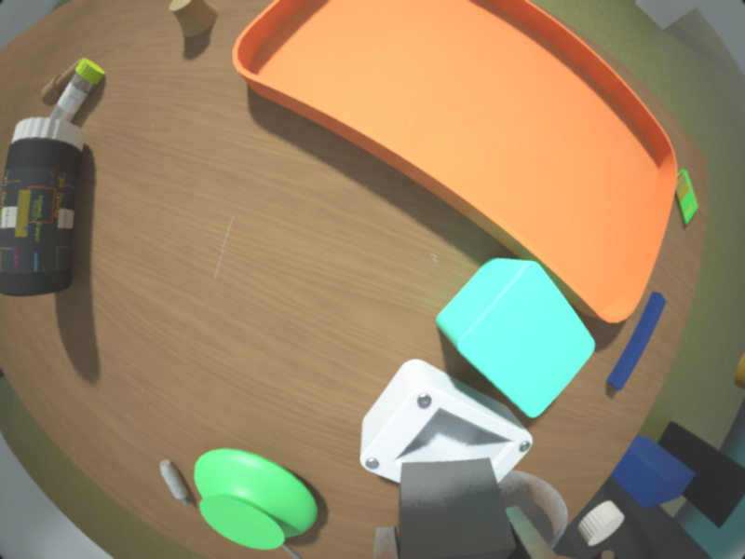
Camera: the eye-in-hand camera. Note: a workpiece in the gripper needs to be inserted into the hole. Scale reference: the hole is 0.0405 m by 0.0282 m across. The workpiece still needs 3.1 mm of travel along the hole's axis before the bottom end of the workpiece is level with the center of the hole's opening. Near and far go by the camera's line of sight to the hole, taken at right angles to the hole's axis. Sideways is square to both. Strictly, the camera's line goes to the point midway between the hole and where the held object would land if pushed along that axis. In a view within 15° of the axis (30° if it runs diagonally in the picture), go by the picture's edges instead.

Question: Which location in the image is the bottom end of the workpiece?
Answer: [442, 476]
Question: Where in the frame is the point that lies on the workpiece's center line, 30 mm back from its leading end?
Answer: [450, 537]
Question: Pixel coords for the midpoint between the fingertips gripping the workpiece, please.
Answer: [448, 534]
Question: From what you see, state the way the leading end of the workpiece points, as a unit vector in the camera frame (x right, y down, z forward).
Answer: [0.08, -0.24, 0.97]
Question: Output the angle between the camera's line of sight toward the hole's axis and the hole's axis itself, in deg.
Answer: 44 degrees
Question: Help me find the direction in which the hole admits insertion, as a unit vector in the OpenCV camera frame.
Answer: [0.00, -0.10, 0.99]
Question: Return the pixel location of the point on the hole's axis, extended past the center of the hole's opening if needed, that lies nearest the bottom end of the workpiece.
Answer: [459, 459]
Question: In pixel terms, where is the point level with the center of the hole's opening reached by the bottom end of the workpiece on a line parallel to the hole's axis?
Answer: [441, 472]
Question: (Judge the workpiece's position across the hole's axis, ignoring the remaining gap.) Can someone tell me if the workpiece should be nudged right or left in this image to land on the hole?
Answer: It should be nudged right.
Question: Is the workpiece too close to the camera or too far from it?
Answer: Too far
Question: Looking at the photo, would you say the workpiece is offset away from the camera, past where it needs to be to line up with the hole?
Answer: Yes
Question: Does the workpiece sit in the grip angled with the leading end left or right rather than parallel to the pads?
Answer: Right
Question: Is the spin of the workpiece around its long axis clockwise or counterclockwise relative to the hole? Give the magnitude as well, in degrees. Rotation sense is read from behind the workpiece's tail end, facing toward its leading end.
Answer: Counterclockwise, 32 degrees
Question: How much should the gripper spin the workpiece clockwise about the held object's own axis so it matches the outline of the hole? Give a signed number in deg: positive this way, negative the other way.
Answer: 32
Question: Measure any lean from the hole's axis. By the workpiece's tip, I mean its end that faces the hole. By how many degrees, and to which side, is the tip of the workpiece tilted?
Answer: 7° to the right
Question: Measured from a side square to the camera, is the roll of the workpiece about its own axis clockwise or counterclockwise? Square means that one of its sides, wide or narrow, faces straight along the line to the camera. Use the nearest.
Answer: Clockwise
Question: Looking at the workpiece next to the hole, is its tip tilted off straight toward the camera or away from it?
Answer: Its tip is tilted off toward the camera.
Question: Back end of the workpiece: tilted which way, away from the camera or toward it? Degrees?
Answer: Away from the camera, 6°
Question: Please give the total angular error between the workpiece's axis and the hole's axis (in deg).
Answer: 9 degrees
